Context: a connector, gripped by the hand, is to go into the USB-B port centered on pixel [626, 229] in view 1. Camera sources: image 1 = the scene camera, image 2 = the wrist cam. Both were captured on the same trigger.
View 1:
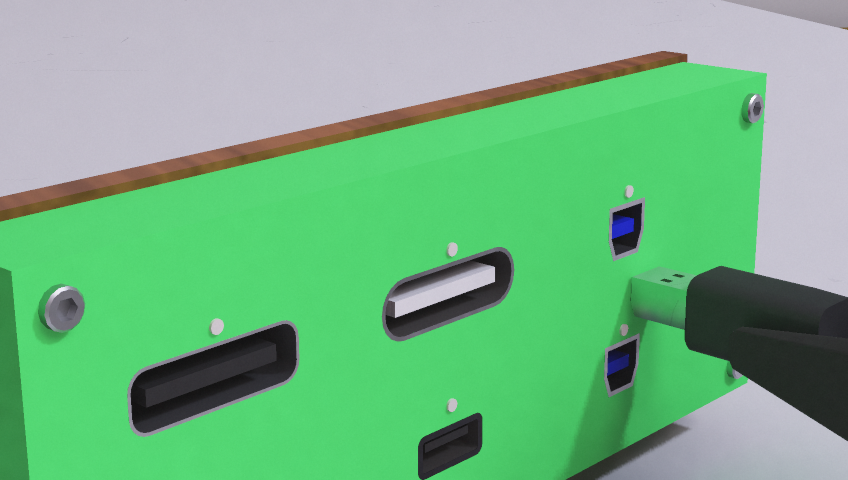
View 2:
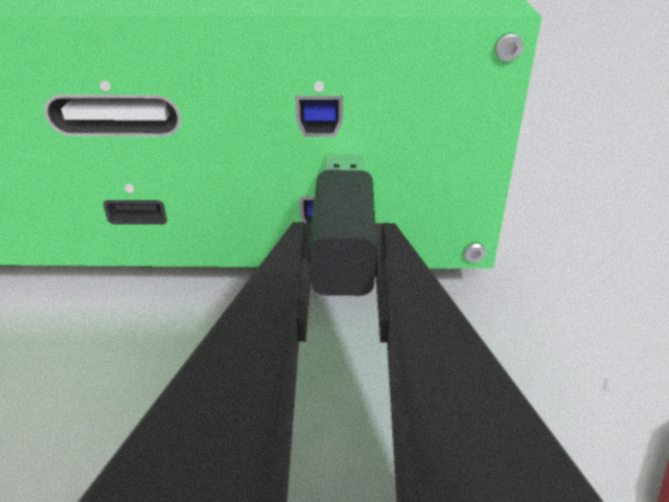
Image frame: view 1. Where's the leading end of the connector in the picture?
(643, 291)
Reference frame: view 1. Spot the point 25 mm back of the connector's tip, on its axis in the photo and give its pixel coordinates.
(773, 325)
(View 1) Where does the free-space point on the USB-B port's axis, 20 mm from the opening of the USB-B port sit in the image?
(731, 253)
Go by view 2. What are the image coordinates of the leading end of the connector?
(345, 168)
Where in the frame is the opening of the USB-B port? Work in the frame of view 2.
(319, 116)
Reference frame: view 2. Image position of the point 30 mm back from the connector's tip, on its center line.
(343, 248)
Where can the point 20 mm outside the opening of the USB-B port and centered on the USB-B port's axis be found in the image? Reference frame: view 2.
(315, 161)
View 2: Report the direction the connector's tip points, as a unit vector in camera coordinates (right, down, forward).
[0.03, -0.58, 0.81]
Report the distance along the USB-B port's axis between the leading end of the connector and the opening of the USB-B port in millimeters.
0 mm
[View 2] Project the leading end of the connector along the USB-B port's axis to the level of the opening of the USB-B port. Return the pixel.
(345, 168)
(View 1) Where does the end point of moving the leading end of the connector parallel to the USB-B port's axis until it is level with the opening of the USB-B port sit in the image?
(642, 291)
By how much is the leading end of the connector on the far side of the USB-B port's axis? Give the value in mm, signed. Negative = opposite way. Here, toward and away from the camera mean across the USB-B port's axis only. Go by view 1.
9
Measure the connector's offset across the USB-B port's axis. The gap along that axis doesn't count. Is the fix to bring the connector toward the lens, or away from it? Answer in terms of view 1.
Toward the lens, 9 mm.
